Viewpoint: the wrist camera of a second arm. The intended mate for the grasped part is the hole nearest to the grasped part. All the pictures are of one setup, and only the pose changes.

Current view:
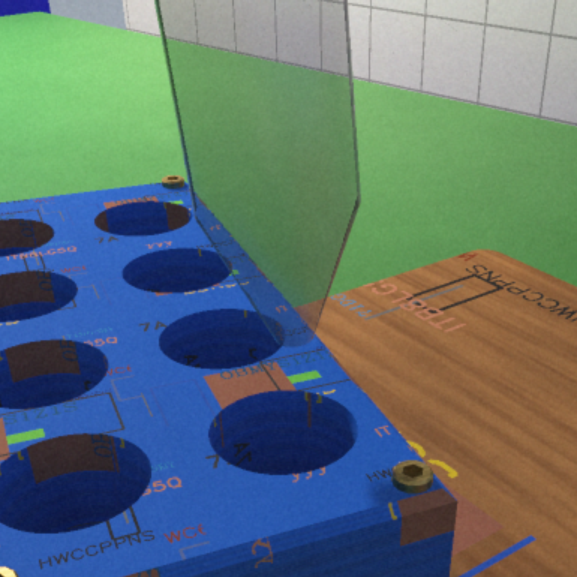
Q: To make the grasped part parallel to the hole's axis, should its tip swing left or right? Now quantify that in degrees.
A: Left, 5°

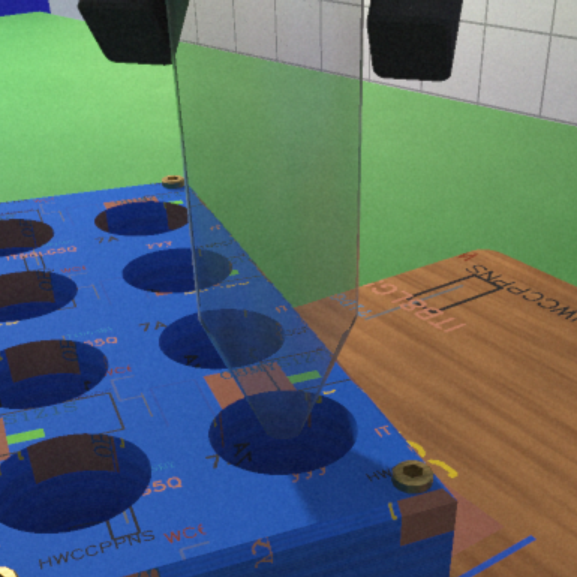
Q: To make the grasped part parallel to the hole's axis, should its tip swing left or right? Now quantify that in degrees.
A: 0°
